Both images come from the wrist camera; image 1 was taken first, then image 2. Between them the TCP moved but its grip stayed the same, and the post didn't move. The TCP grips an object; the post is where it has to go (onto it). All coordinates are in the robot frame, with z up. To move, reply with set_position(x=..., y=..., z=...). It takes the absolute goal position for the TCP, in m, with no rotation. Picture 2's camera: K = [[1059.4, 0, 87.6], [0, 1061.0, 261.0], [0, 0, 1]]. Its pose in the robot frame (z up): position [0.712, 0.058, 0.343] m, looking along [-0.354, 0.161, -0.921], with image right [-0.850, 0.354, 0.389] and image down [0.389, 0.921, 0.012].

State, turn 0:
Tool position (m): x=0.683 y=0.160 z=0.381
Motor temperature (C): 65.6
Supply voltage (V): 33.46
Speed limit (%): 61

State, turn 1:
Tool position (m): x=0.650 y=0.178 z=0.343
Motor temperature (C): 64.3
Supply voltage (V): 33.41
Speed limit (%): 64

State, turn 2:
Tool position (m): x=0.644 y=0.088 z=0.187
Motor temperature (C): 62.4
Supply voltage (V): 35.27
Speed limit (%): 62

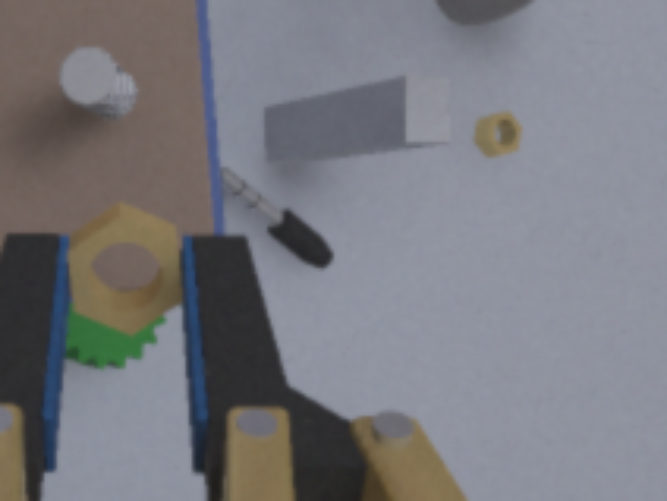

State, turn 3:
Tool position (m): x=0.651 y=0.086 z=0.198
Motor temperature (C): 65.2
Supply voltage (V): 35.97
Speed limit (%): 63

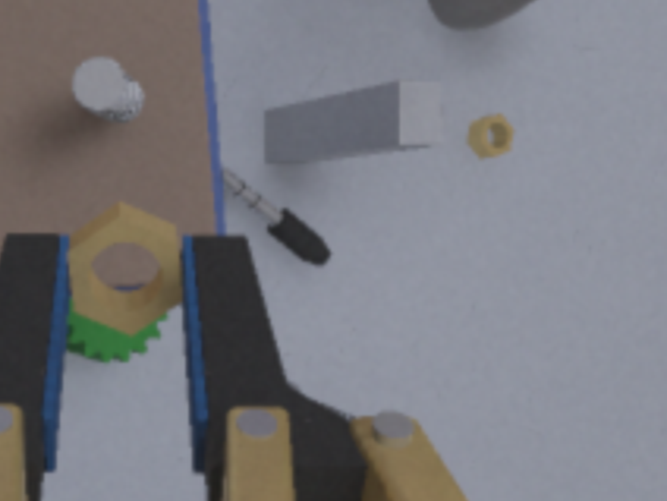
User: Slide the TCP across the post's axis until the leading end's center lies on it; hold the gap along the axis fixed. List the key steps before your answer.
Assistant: Now at x=0.651 y=0.086 z=0.198
Move by x=-0.004 y=-0.030 z=-0.003
x: 0.651 - 0.004 = 0.647
y: 0.086 - 0.030 = 0.056
z: 0.198 - 0.003 = 0.195
Answer: set_position(x=0.647, y=0.056, z=0.195)

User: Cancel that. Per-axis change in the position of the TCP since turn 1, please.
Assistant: x=0.001 y=-0.092 z=-0.145

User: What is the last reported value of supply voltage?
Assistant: 35.97 V

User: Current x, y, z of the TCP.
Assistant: x=0.651 y=0.086 z=0.198
